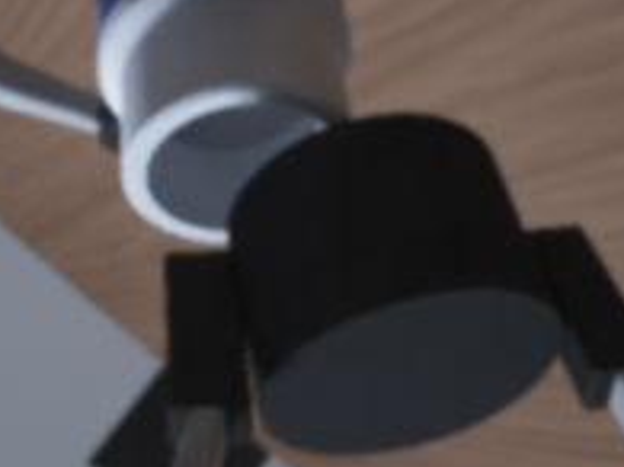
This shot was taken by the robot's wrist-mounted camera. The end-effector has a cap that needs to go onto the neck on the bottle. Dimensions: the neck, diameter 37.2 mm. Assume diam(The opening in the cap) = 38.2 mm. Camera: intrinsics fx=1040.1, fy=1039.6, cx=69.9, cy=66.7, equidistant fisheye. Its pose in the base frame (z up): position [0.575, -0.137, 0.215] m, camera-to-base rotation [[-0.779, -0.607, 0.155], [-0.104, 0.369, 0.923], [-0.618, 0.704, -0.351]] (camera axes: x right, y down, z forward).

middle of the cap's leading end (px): [364, 211]
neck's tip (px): [242, 172]
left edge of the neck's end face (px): [131, 193]
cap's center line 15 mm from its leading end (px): [388, 292]
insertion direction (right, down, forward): [0.00, -0.69, 0.73]
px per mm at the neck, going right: 6.4
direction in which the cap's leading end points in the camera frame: [-0.05, -0.67, 0.74]
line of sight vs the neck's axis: 49.8 degrees

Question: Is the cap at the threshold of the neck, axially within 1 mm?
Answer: no
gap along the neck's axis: 10.2 mm
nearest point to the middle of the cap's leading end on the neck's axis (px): [250, 224]
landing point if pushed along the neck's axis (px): [352, 159]
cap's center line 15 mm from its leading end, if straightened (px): [383, 293]

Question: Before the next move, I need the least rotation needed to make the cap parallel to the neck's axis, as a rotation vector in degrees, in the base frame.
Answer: [-2, 2, 0]

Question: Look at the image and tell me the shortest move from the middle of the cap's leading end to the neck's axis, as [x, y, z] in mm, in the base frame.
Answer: [12.5, 4.2, 11.2]

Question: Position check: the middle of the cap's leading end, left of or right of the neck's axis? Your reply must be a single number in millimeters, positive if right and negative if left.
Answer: 17.2

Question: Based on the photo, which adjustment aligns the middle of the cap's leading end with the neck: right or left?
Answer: left

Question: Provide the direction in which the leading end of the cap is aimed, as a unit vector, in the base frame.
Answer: [0.56, 0.44, -0.70]

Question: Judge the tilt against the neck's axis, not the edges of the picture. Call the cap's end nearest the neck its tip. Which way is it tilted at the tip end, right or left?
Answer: left

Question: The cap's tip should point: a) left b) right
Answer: b
